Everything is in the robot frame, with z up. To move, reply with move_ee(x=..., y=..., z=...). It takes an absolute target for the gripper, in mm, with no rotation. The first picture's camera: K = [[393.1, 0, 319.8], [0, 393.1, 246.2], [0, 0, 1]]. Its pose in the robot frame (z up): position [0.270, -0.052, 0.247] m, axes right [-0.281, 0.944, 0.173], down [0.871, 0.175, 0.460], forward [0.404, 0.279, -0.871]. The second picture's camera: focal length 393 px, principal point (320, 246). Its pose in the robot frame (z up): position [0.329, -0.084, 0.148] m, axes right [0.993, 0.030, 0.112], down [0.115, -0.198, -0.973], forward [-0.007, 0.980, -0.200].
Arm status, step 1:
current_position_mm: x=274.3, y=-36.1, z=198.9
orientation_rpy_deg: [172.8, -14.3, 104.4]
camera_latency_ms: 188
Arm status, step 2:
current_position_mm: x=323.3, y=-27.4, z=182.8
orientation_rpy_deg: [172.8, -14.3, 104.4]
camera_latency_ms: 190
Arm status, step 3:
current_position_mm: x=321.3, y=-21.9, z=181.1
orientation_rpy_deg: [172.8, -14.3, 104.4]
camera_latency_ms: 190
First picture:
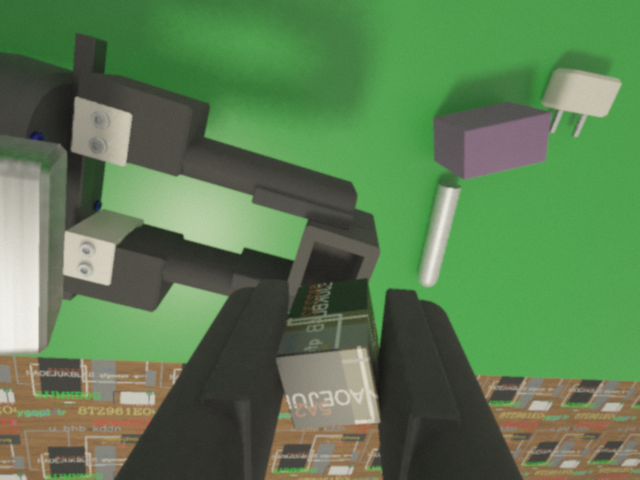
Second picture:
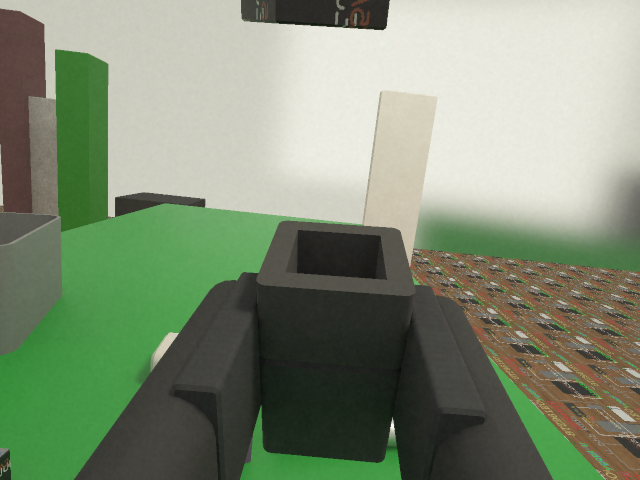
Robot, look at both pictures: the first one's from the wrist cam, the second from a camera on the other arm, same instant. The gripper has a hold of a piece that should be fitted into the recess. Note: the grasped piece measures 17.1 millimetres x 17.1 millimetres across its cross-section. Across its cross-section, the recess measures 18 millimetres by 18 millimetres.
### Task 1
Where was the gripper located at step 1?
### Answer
x=274.3, y=-36.1, z=198.9
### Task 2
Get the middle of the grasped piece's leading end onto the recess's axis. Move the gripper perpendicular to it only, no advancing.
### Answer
move_ee(x=328.1, y=-23.9, z=180.9)
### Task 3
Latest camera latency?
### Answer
190 ms
